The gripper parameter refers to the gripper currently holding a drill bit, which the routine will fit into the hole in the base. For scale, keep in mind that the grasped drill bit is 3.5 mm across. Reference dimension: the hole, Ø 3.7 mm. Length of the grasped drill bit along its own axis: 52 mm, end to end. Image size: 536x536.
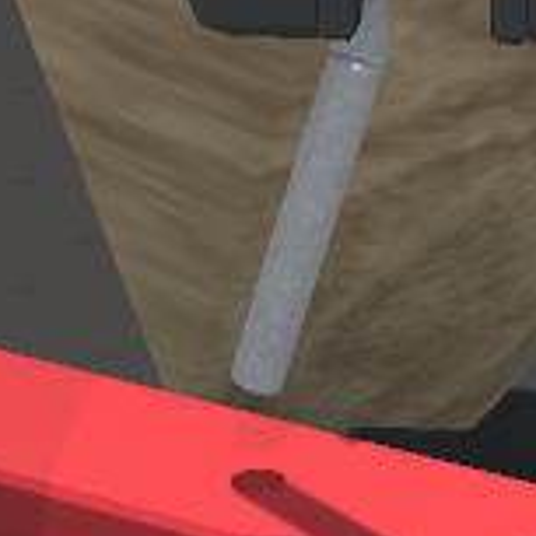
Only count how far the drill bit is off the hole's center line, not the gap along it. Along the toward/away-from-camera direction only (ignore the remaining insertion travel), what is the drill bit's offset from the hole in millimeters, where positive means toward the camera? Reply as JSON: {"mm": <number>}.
{"mm": -1.7}
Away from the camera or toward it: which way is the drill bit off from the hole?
away
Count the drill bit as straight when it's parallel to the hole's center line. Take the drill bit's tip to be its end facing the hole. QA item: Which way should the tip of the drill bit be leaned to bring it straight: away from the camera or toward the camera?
The tip should be leaned 3° toward the camera.
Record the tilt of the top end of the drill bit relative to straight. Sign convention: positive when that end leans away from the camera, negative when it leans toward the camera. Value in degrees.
-3°
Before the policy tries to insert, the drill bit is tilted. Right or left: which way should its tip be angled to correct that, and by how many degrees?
Right, 18 degrees
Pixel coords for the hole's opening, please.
x=258, y=480
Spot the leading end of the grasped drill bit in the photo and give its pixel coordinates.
x=254, y=384
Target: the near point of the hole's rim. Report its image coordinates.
x=258, y=492
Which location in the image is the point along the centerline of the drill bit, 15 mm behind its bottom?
x=320, y=176
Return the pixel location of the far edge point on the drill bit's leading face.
x=254, y=373
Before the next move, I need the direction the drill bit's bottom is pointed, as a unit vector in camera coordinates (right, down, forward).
[-0.28, 0.84, 0.47]
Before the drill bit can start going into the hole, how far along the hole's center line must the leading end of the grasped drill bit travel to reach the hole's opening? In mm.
6.0 mm
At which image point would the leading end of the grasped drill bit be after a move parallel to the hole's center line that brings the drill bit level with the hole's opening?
x=258, y=469
